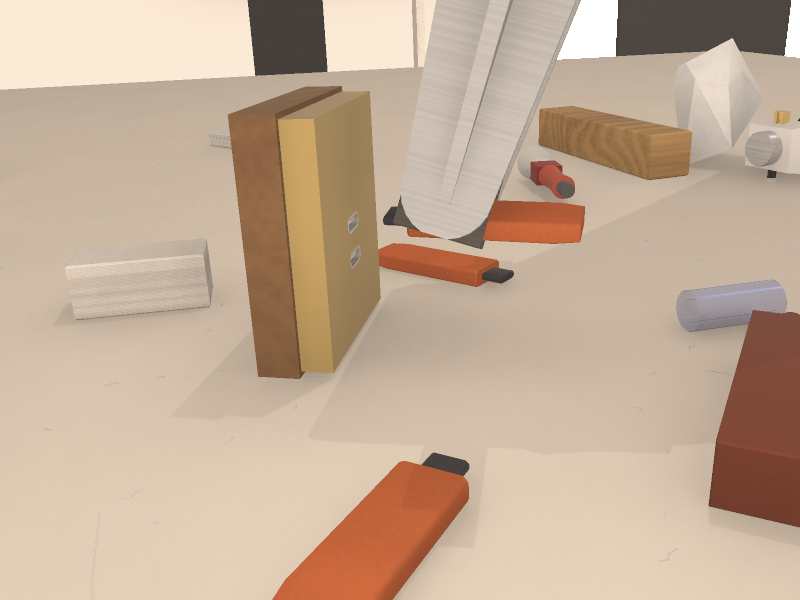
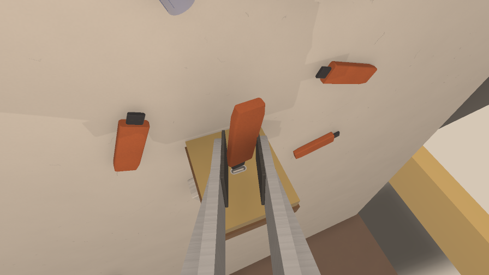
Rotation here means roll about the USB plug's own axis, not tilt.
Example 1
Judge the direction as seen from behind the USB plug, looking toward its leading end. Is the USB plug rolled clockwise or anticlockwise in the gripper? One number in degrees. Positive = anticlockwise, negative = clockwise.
26.2
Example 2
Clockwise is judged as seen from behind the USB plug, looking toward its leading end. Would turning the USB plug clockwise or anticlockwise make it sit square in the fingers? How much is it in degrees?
26.2 deg clockwise
